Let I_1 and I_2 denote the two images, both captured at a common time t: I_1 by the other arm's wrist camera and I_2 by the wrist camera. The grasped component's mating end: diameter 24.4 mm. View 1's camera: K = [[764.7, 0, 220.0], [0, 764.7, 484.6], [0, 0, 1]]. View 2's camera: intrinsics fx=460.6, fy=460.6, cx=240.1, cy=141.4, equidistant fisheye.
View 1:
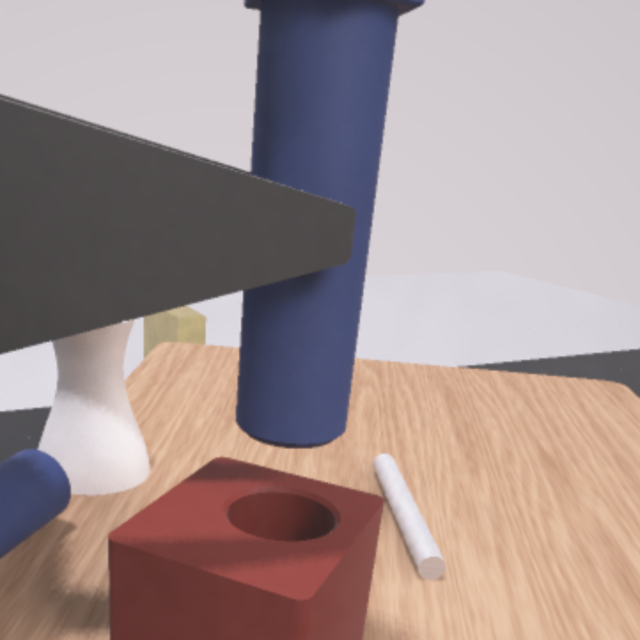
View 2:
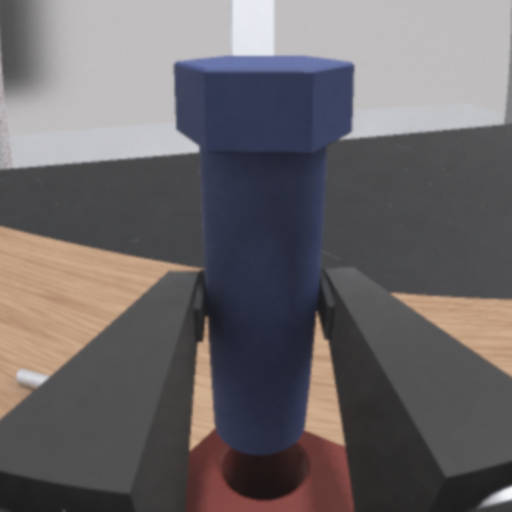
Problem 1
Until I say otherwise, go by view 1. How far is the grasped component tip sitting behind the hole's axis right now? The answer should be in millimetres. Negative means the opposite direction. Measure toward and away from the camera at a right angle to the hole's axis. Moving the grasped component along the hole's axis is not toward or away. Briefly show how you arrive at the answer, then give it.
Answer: View 1: tip at [289, 430], hole at [281, 511]
View 2: tip at [259, 424], hole at [263, 465]
Let g be the gap along the axis, d the offset away from view 1's camera, and s the offset to the right in view 1
s ≈ 0.1 mm
In view 1 it looks 18.0 mm out along the axis: 0.89 g + 0.46 d = 18.0
In view 2 it looks -1.5 mm across the axis (right is positive): -0.98 d + 0.19 s = -1.5
Solving: g = 19.4 mm, d = 1.5 mm
So: 1.5

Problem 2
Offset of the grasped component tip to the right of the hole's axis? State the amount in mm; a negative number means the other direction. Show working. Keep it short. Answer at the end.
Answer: Tip at [289, 430], hole at [281, 511]
Gap along the axis ≈ 19.4 mm
Pushed straight in, it lands at [282, 508]
Its miss has a component of 0.6 px to the right
Scale that way ≈ 4.34 px/mm
Offset = 0.6 / 4.34 = 0.1 mm
So: 0.1
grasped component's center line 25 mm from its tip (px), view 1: [300, 318]
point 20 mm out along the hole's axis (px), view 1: [288, 430]
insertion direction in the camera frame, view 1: [-0.05, 0.90, 0.43]
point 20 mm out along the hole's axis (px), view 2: [265, 424]
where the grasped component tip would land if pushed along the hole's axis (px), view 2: [258, 463]
